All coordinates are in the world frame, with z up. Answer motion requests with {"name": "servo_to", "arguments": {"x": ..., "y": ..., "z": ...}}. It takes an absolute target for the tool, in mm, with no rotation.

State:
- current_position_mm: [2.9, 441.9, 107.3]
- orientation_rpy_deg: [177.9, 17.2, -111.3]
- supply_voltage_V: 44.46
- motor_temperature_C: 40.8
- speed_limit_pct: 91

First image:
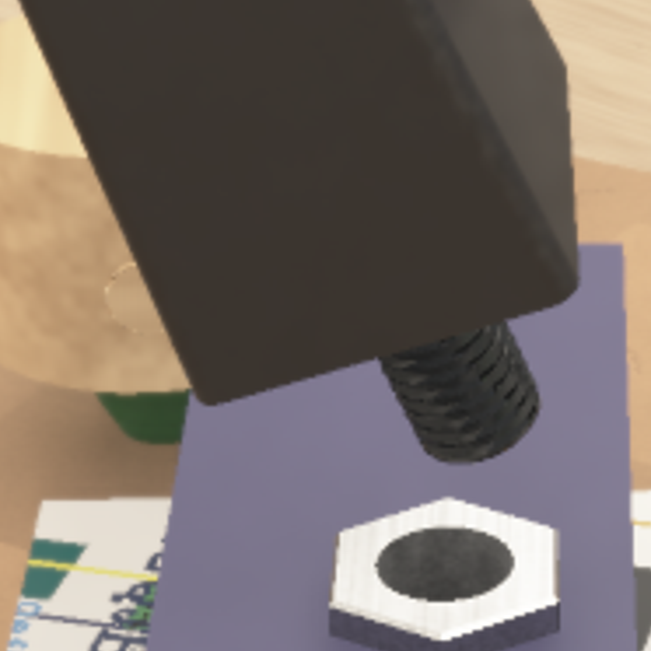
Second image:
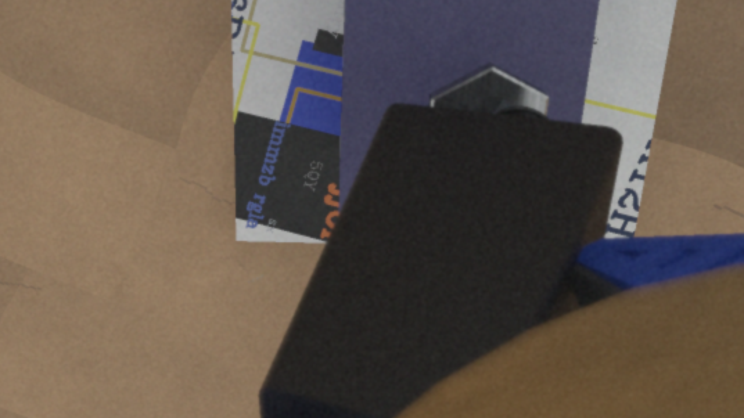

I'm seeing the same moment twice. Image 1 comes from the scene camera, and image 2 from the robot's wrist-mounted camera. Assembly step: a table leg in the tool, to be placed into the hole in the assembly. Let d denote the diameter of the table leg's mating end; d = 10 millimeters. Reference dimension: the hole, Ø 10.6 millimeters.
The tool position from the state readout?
[2.9, 441.9, 107.3]

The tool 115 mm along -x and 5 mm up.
{"name": "servo_to", "arguments": {"x": -112.1, "y": 441.9, "z": 112.3}}
